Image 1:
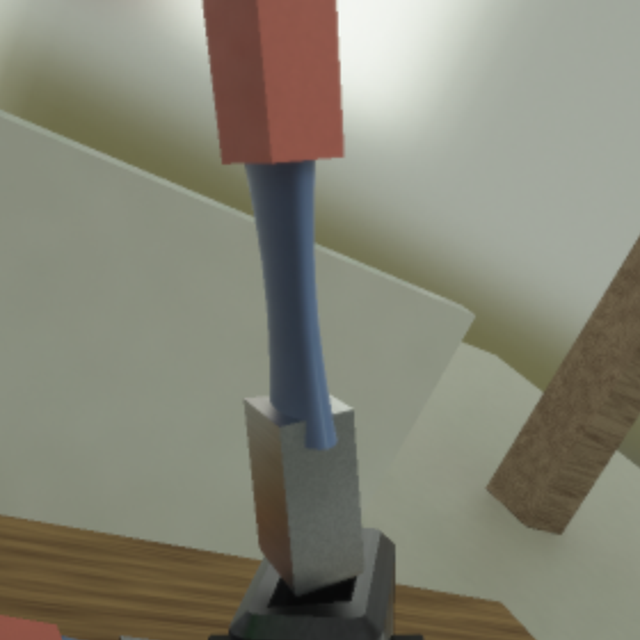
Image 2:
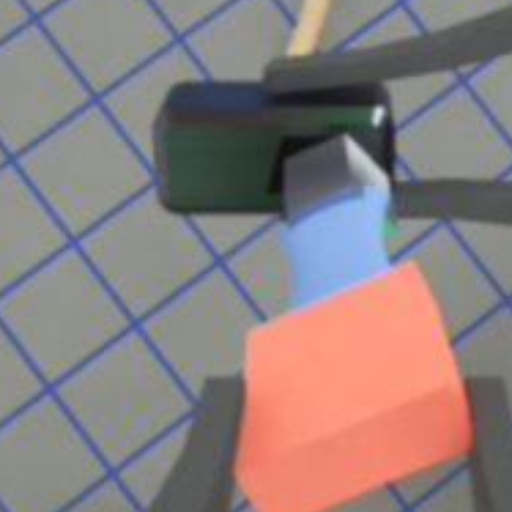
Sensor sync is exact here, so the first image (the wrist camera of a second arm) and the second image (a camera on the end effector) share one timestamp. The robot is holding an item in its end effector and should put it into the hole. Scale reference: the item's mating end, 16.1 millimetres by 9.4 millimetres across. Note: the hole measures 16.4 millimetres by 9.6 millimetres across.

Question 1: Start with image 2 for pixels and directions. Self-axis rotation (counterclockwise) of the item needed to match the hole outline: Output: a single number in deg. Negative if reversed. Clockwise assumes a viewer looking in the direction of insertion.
-24.1
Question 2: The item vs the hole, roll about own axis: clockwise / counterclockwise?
counterclockwise
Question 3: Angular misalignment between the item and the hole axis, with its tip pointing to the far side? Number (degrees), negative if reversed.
-3.9
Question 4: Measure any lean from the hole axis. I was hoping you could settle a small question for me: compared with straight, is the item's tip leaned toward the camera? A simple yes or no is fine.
Yes
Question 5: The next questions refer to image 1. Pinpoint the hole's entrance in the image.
[316, 584]
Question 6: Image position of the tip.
[314, 566]
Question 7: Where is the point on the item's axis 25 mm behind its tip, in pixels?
[296, 362]
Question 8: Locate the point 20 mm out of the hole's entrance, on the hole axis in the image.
[315, 424]
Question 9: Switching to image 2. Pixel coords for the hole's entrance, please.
[316, 164]
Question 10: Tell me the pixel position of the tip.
[327, 170]
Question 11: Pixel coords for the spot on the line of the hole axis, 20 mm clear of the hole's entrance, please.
[313, 209]
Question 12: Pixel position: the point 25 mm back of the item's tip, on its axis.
[334, 241]
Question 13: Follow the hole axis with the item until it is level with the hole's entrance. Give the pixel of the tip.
[327, 164]
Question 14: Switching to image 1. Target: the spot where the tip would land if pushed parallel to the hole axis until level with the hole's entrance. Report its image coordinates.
[314, 589]
